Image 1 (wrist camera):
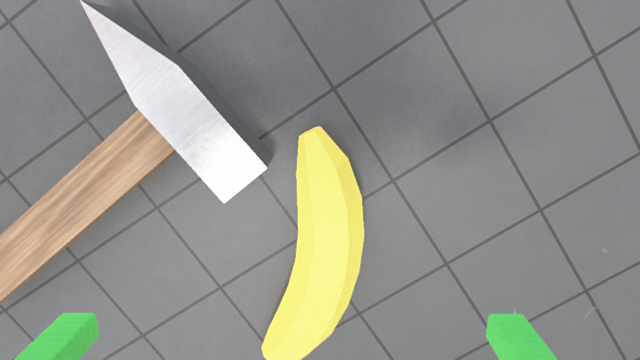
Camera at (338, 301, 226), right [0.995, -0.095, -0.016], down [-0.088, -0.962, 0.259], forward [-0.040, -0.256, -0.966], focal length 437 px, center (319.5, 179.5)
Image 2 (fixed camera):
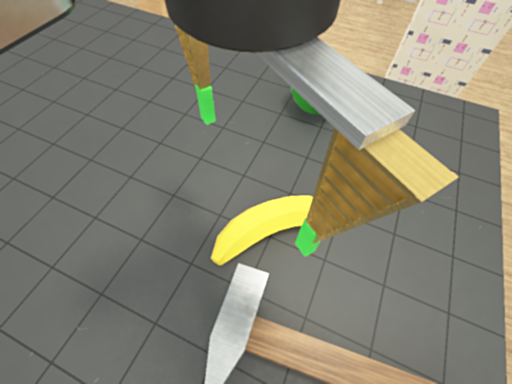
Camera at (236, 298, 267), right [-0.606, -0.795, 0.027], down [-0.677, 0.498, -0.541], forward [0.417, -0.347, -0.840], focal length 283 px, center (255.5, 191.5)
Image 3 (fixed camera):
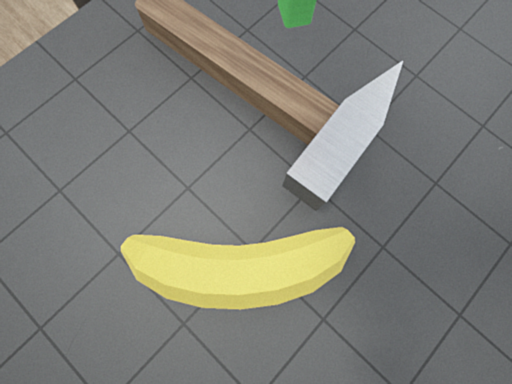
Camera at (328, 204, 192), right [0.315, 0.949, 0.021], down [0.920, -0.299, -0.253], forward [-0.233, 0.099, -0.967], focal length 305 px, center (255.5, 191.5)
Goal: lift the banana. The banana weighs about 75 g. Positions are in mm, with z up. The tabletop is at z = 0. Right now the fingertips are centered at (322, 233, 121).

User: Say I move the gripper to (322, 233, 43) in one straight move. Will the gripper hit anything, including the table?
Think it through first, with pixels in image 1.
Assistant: Path of the gripper's tip: (291, 325) to (304, 223)
Height above the table: 121 mm to 43 mm
Nothing is in the way.
Answer: No

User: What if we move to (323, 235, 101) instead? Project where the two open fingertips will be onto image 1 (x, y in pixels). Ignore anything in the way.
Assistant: (133, 282) and (468, 283)

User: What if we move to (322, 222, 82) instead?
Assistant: (159, 290) and (448, 290)

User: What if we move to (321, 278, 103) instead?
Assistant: (93, 152) and (462, 150)

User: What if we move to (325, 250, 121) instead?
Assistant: (95, 266) and (499, 266)
